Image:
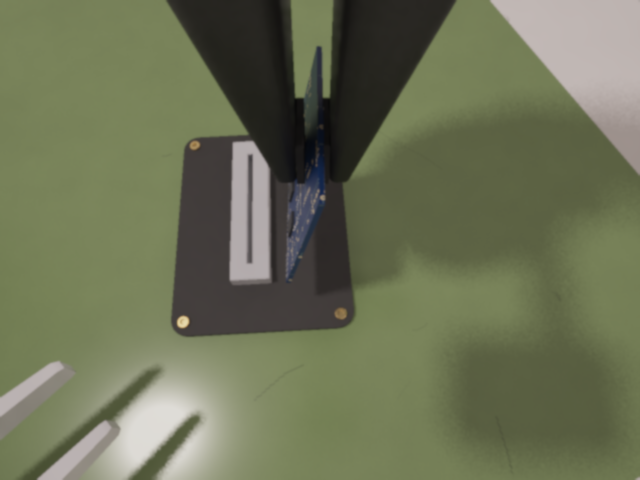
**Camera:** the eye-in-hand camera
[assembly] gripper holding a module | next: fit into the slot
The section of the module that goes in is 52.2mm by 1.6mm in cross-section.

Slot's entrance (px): (250, 205)
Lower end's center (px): (289, 218)
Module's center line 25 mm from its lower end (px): (300, 182)
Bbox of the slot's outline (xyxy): [246, 153, 252, 262]
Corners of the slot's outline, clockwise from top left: (247, 153), (252, 153), (252, 262), (246, 262)
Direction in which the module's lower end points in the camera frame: [-0.19, 0.42, 0.89]
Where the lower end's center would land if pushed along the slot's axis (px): (292, 235)
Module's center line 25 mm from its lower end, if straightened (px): (284, 185)
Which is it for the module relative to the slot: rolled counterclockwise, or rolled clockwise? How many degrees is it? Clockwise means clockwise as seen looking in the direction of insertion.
3° clockwise
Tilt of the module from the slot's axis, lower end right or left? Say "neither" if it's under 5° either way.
Left
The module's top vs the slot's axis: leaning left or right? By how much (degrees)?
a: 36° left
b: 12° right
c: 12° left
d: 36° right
b
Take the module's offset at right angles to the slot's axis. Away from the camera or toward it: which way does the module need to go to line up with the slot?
away
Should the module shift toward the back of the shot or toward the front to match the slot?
Toward the back
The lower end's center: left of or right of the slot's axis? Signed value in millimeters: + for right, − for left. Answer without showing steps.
14.1
